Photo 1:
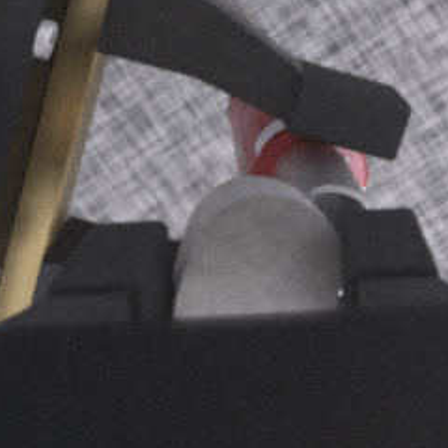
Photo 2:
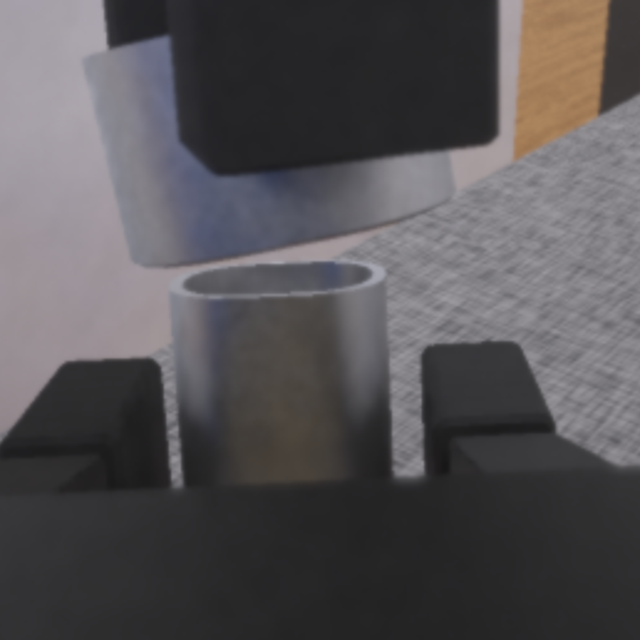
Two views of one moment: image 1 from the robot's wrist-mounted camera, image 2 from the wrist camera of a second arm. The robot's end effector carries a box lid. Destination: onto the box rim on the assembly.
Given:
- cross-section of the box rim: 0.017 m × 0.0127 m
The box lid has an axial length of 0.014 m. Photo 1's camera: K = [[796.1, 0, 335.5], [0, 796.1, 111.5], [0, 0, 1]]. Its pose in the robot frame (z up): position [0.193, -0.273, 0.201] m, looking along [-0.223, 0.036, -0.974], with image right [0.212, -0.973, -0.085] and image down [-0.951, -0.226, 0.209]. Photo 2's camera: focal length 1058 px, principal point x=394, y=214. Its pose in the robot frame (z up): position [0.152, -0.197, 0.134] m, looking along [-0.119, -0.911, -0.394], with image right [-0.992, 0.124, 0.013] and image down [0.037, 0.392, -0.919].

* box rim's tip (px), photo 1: x=326, y=243
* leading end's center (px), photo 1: x=248, y=260
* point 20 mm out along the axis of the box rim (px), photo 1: x=353, y=312
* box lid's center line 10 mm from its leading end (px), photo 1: x=257, y=282
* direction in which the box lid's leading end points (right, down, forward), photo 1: [-0.21, -0.09, 0.97]
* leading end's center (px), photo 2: x=296, y=224
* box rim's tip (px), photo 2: x=278, y=277
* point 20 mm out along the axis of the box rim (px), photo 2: x=263, y=19
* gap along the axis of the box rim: 6.0 mm
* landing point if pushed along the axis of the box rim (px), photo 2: x=301, y=310
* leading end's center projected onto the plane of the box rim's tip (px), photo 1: x=245, y=241

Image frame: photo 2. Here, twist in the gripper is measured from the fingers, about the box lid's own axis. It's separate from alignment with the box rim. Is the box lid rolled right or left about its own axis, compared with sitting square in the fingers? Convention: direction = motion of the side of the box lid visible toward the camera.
left

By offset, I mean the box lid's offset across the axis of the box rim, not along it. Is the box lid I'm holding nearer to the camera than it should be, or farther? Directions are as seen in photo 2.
It's nearer than it should be.

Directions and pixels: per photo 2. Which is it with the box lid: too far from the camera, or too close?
Too close to the camera, 11.1 mm.

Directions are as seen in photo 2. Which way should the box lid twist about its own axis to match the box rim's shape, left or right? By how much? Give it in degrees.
right, 2°

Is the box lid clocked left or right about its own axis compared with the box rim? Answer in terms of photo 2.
left

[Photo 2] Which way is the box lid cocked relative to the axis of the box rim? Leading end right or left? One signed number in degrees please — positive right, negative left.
9

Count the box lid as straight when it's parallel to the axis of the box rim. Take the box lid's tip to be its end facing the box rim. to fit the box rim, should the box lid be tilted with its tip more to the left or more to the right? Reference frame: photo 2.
left

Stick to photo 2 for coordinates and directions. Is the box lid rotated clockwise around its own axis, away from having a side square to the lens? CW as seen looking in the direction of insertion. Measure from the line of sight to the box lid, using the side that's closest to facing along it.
yes

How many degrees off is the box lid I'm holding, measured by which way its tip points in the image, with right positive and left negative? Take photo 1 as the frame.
-5°

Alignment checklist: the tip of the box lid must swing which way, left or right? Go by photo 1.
right
